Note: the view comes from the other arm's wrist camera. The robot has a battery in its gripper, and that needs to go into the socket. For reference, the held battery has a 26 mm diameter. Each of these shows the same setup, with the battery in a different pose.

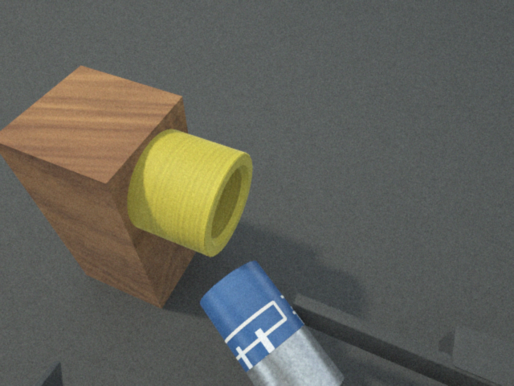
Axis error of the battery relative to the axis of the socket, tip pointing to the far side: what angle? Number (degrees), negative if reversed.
3
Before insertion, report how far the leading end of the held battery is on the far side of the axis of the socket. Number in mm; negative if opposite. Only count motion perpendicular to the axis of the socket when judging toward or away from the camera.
12
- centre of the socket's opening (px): x=231, y=205
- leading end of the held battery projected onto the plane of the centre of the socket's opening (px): x=213, y=275
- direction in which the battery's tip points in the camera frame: [-0.60, -0.74, 0.31]

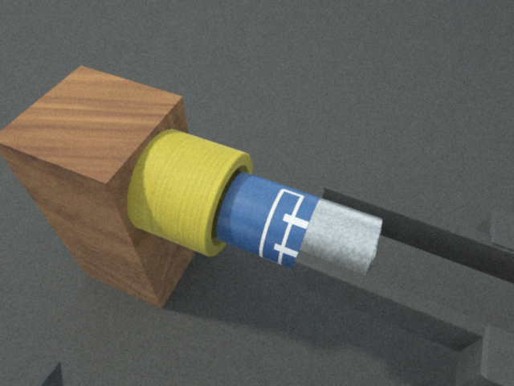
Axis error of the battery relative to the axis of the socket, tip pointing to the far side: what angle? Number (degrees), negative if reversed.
0
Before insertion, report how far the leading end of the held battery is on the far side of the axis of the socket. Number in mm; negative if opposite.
0
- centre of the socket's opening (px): x=231, y=205
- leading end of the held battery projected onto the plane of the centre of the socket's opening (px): x=231, y=205
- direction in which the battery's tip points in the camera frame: [-0.92, -0.32, 0.23]

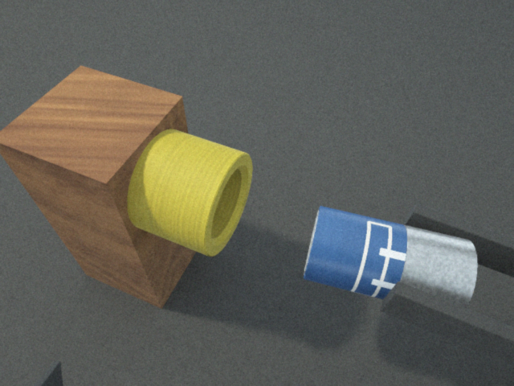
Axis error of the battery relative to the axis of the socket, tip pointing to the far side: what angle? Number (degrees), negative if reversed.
-5
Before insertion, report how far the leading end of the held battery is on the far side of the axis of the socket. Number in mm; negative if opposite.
4
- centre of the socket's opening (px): x=231, y=205
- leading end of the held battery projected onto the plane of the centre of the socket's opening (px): x=231, y=212
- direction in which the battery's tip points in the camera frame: [-0.97, -0.22, 0.14]

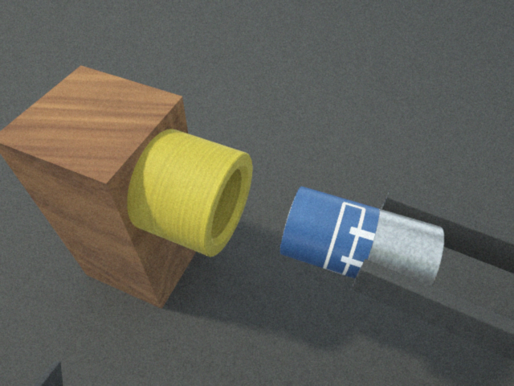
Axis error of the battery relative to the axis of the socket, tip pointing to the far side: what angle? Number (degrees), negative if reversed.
-2
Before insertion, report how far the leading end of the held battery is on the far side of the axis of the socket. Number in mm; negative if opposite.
9
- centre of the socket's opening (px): x=231, y=205
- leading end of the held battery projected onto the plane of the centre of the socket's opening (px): x=239, y=201
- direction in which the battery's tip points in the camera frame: [-0.94, -0.28, 0.20]
